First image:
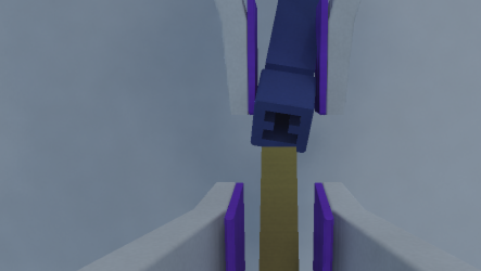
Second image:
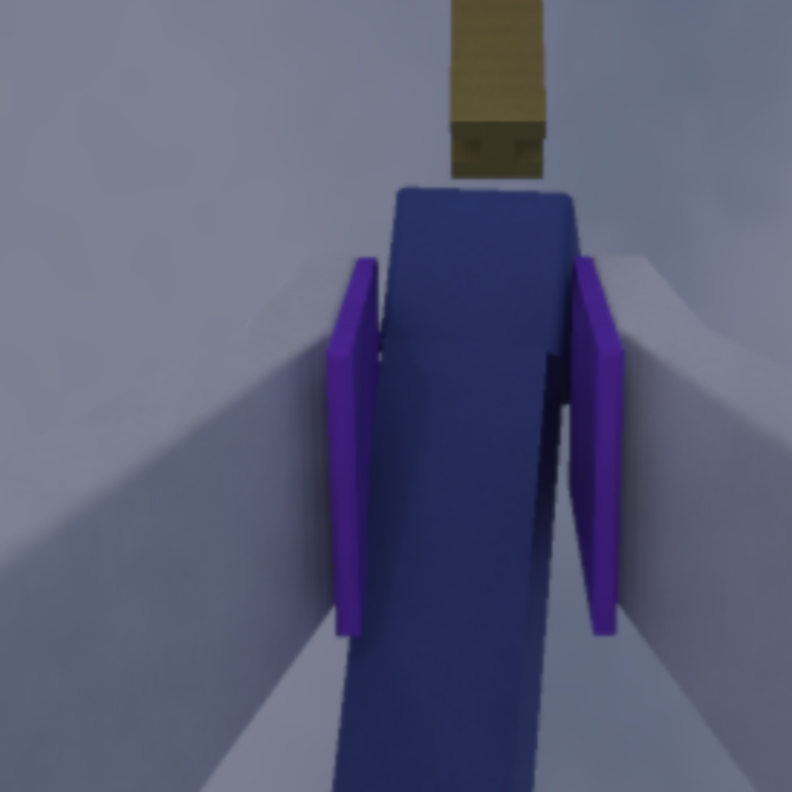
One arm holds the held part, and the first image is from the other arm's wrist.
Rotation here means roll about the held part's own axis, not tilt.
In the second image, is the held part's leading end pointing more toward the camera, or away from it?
away
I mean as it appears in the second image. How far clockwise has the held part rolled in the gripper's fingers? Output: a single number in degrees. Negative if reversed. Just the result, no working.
-7
